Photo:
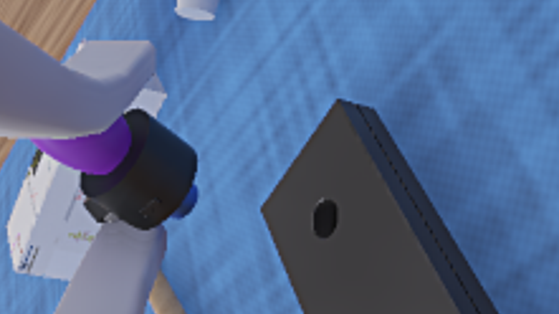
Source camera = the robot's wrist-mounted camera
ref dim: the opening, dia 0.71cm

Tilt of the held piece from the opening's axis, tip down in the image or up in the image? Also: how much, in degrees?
21° down
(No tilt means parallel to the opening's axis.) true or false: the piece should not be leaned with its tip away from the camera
true
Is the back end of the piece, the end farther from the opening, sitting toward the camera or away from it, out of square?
Toward the camera
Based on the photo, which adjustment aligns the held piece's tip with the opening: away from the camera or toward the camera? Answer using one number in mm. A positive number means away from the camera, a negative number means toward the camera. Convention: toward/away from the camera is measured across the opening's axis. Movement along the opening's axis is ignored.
4
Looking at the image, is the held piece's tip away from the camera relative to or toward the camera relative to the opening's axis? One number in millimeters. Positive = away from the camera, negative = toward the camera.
-4
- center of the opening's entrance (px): (324, 218)
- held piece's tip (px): (184, 202)
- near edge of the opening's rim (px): (337, 220)
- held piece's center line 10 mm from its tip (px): (136, 168)
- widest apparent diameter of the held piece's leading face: 41 px
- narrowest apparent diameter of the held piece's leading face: 22 px
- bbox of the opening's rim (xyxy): [312, 198, 337, 238]
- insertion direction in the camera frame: [0.79, 0.25, 0.56]
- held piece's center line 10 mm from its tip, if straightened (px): (124, 190)
